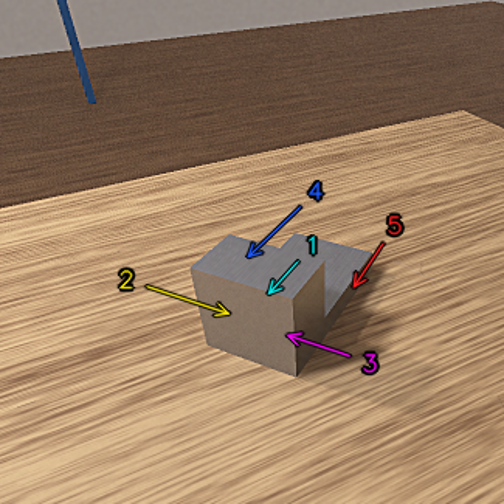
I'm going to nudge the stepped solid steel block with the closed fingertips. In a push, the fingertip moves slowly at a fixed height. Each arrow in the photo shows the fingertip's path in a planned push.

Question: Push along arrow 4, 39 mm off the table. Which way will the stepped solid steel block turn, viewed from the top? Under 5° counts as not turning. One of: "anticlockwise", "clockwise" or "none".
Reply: anticlockwise
